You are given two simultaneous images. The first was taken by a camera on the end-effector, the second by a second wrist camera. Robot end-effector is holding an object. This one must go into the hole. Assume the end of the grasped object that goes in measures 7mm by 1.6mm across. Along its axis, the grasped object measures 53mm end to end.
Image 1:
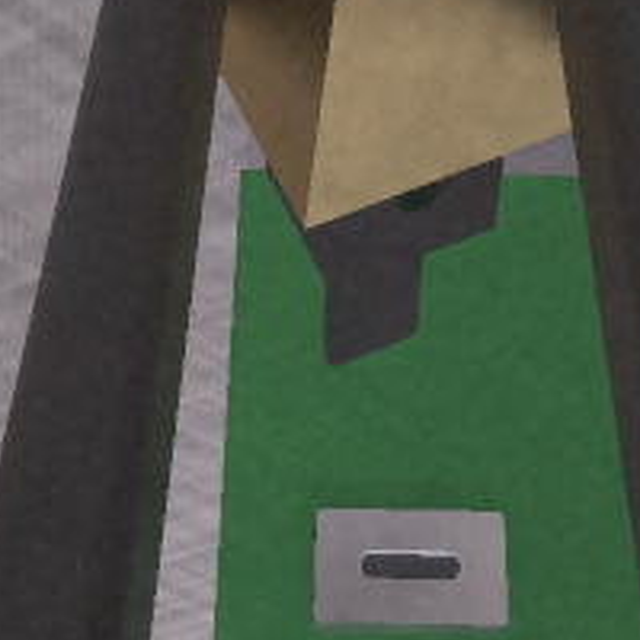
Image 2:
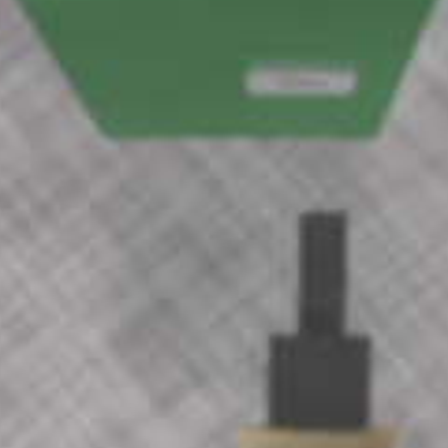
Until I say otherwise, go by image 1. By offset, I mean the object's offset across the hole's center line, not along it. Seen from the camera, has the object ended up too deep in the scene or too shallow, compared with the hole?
Too deep
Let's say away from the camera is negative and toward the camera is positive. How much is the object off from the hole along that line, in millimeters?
-9.1 mm
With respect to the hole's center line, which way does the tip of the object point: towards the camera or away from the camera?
Towards
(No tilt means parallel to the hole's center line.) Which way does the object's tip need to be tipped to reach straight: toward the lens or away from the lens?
Away from the lens, by 3°.
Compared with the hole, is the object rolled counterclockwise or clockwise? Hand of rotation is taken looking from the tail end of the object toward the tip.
Counterclockwise
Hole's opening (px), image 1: (410, 565)
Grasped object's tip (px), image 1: (369, 342)
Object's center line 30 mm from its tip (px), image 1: (386, 73)
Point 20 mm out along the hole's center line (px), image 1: (421, 440)
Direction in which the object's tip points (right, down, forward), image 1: [-0.03, 0.70, 0.71]
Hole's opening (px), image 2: (301, 83)
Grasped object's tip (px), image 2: (323, 212)
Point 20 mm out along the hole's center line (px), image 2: (301, 229)
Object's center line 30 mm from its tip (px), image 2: (319, 425)
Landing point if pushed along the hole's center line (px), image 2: (322, 104)
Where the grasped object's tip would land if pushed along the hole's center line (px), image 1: (365, 445)
